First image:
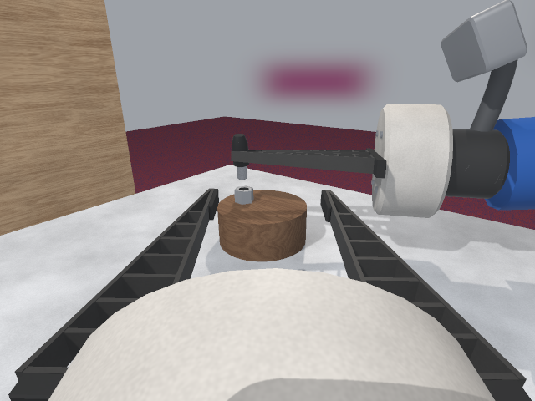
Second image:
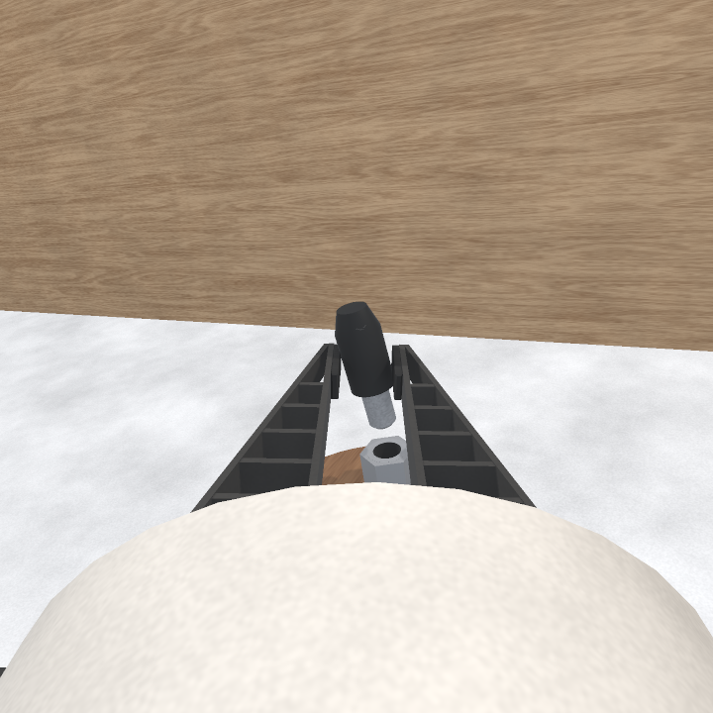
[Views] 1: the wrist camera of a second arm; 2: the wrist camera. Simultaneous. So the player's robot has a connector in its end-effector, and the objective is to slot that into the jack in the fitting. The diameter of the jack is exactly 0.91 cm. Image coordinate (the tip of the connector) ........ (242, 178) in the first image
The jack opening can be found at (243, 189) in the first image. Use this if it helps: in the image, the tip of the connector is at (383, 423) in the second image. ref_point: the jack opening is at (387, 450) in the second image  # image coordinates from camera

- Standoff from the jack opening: 9.4 mm
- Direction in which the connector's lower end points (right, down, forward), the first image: [0.04, 0.88, 0.47]
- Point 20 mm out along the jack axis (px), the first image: (243, 167)
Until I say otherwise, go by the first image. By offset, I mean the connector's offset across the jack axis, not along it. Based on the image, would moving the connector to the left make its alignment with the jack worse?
Yes
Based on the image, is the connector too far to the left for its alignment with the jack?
Yes
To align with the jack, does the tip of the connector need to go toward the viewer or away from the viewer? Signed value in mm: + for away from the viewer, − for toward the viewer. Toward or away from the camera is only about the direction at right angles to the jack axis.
-0.3
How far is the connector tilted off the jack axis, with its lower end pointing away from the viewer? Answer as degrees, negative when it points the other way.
6
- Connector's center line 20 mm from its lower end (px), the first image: (240, 157)
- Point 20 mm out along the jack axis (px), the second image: (379, 395)
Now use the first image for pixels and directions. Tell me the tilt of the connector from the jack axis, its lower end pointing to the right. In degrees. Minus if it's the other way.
2
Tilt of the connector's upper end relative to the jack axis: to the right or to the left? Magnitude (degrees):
2° left
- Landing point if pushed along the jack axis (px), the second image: (387, 448)
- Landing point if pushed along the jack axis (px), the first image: (242, 188)
